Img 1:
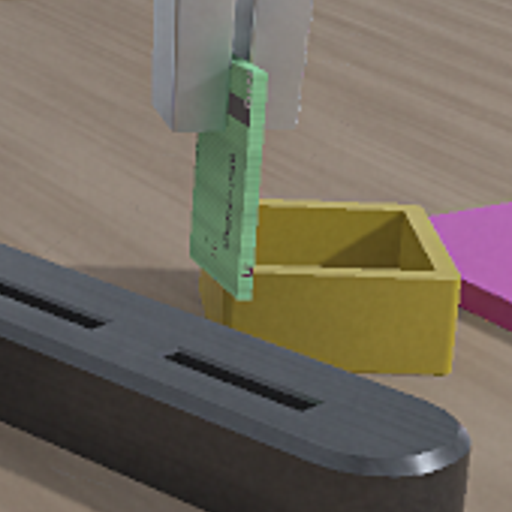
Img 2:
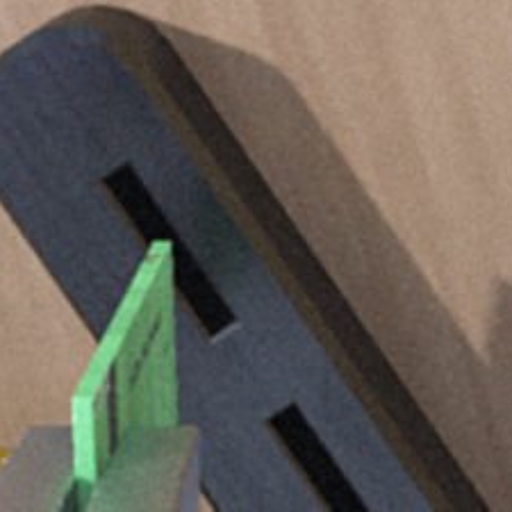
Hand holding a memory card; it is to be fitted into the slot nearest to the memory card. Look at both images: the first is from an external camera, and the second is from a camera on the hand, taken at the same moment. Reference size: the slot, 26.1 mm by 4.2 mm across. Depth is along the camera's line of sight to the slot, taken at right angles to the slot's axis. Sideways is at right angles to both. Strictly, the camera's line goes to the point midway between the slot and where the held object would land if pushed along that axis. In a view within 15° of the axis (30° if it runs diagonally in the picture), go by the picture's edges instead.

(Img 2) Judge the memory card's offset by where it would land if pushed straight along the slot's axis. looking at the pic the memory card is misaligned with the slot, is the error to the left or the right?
to the right
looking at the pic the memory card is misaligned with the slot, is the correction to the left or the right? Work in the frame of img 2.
to the left
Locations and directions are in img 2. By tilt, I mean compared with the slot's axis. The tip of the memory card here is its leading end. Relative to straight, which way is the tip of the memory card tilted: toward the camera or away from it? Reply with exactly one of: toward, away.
toward
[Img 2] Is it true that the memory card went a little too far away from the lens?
Yes
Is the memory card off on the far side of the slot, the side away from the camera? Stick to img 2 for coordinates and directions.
Yes
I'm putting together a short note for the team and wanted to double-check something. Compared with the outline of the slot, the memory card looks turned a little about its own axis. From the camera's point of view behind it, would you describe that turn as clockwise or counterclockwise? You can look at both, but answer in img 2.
Clockwise
